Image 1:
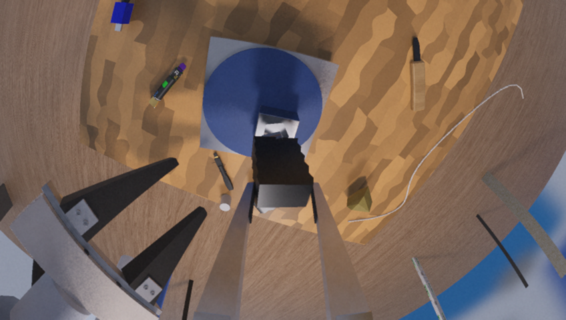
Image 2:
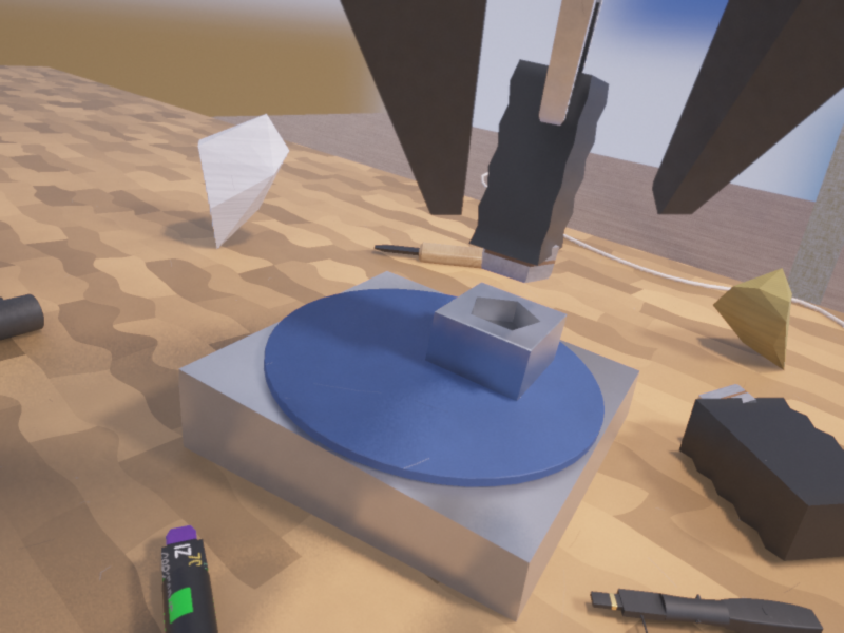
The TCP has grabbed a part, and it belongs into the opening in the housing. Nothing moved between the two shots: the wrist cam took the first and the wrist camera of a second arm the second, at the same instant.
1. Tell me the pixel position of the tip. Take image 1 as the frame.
[272, 142]

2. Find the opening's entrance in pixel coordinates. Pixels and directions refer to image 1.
[275, 134]

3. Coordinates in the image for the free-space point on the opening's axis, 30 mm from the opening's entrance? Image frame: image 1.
[276, 150]

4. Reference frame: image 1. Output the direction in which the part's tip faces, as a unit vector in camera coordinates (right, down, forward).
[-0.15, -0.60, 0.79]

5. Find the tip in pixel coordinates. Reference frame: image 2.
[511, 270]

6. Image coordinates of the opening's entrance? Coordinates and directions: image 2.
[503, 312]

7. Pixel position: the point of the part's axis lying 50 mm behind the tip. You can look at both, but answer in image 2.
[550, 130]

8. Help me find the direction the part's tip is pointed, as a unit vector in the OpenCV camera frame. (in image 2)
[-0.21, 0.91, 0.36]

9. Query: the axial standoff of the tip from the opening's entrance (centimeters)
1.83 cm

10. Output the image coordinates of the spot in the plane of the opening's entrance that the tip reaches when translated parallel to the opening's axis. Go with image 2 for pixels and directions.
[500, 314]

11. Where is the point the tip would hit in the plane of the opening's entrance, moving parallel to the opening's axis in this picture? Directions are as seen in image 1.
[272, 133]

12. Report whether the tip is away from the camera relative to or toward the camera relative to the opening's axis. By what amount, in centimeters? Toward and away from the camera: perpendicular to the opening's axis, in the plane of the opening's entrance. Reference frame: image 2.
toward, 0.27 cm

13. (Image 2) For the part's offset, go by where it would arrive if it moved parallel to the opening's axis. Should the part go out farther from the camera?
Yes

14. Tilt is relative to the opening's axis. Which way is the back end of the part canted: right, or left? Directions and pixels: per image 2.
It's canted right.

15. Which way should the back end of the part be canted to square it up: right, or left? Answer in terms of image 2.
It should be canted left.

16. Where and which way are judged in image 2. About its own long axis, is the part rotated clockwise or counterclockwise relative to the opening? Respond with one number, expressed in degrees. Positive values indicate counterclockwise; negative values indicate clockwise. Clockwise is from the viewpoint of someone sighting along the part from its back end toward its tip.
5

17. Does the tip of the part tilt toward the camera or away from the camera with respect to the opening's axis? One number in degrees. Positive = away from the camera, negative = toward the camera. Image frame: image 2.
-6

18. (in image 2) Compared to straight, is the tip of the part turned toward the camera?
Yes
